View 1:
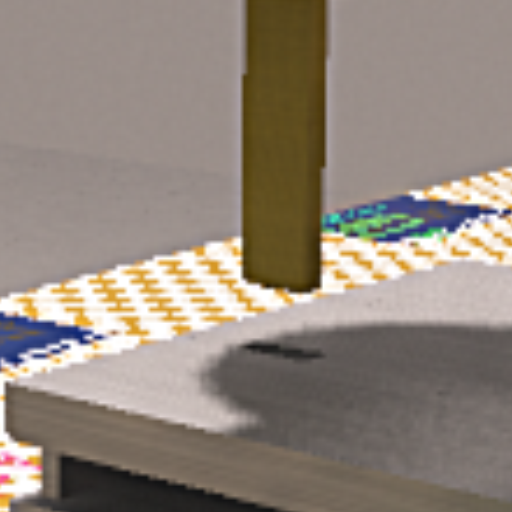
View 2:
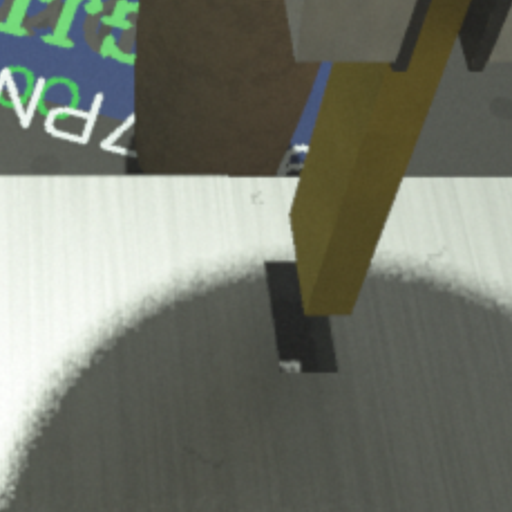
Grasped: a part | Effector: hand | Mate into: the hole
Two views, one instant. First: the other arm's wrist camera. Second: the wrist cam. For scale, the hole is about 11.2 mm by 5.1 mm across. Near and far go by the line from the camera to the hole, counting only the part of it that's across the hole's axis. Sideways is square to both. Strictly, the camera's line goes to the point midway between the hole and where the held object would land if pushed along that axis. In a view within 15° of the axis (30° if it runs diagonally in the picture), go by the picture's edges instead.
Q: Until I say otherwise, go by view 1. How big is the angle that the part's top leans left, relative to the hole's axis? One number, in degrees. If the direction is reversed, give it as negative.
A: 0

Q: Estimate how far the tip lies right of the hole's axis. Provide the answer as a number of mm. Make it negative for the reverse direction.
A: 0.0

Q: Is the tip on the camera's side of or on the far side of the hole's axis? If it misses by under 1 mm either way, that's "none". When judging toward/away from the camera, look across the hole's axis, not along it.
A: none

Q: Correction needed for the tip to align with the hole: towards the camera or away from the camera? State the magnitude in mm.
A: 0.2 mm towards
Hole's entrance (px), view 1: (281, 350)
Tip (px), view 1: (281, 288)
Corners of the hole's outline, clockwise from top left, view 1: (235, 346), (258, 339), (326, 354), (304, 361)
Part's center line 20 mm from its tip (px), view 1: (284, 132)
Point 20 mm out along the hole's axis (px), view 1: (283, 198)
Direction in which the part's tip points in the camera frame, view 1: [-0.06, 0.93, 0.36]
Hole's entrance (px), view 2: (301, 315)
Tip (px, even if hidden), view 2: (317, 267)
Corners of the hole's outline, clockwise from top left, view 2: (265, 262), (319, 262), (338, 371), (281, 371)
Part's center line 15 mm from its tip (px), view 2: (349, 170)
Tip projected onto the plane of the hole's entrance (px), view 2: (302, 314)
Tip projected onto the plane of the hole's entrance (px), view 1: (280, 350)
